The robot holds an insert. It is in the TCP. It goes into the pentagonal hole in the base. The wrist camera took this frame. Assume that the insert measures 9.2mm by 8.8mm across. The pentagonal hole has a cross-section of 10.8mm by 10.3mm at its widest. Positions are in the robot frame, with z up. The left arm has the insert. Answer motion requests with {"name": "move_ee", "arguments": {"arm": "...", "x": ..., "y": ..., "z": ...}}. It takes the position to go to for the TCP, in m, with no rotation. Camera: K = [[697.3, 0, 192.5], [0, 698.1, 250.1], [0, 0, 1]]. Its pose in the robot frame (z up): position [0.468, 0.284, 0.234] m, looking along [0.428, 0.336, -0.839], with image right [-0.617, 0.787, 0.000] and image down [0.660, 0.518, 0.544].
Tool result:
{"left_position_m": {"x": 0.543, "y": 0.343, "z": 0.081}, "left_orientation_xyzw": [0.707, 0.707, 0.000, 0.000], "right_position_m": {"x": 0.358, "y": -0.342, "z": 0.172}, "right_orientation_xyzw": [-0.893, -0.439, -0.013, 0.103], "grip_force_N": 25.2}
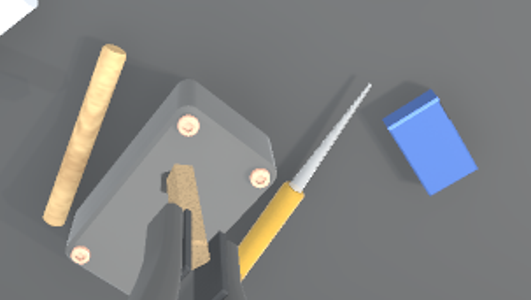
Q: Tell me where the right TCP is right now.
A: {"x": 0.358, "y": -0.342, "z": 0.172}
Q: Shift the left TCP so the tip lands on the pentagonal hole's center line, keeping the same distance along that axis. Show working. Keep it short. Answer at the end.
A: Now at {"x": 0.543, "y": 0.343, "z": 0.081}
Move by {"x": 0.010, "y": 0.004, "z": 0.000}
x: 0.543 + 0.010 = 0.553
y: 0.343 + 0.004 = 0.347
z: 0.081 + 0.000 = 0.081
Answer: {"name": "move_ee", "arguments": {"arm": "left", "x": 0.553, "y": 0.347, "z": 0.081}}
